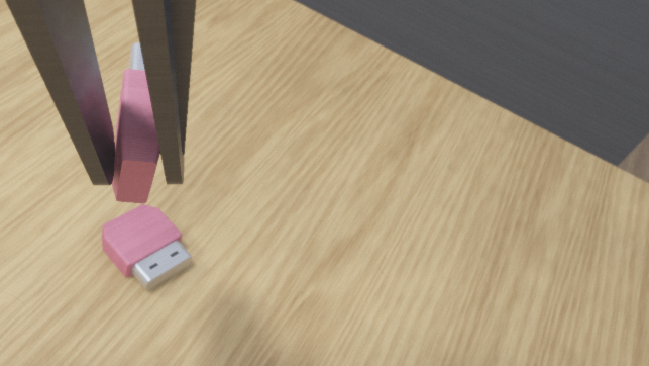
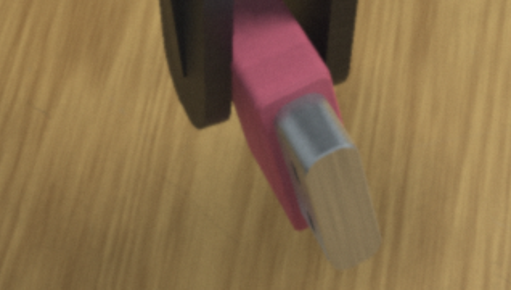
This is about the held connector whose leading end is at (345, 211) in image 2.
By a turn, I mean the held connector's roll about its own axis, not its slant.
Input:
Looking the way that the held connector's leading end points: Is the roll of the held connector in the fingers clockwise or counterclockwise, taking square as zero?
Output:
clockwise
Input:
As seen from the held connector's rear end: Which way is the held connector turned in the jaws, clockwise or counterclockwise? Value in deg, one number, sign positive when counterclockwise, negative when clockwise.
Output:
-12
